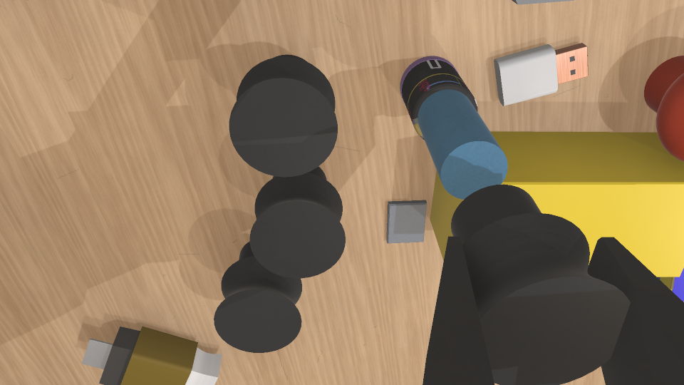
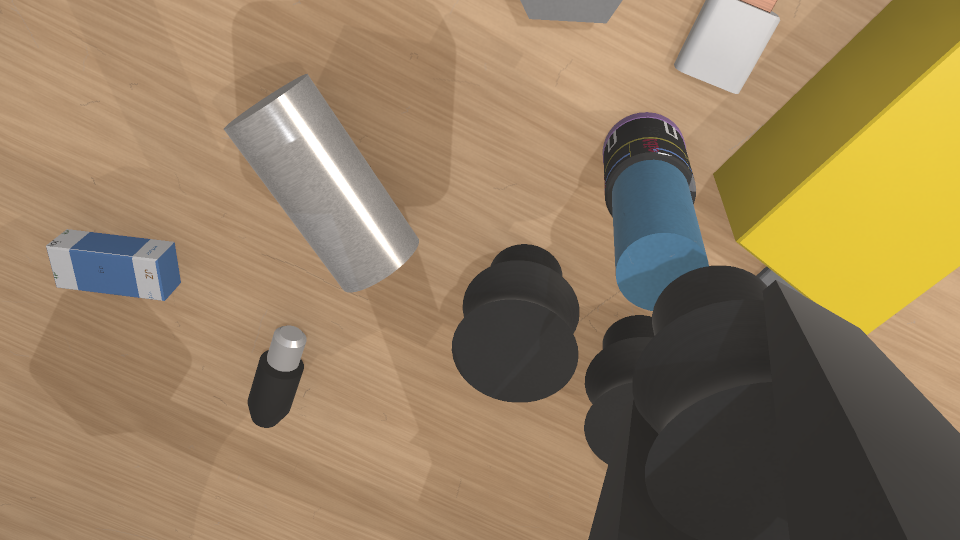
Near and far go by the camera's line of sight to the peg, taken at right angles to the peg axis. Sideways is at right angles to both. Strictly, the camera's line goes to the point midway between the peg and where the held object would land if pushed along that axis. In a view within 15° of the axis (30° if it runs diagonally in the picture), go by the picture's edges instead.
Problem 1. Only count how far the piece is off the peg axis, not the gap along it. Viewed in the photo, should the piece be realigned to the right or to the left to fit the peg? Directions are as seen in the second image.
Left
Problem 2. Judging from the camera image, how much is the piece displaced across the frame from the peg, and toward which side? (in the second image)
8 mm toward the right
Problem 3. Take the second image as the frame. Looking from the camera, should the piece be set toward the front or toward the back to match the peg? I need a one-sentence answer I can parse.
It should be set toward the front.
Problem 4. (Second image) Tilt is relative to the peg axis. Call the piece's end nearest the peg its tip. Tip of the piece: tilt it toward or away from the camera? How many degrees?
Away, 2°
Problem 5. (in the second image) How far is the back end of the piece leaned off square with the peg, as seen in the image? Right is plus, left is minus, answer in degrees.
2°
